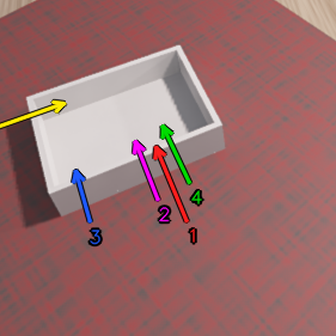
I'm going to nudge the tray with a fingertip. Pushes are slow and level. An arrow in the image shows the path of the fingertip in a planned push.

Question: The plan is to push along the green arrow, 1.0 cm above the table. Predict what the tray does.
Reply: It slides, and turns counterclockwise by about 25° (seen from above).
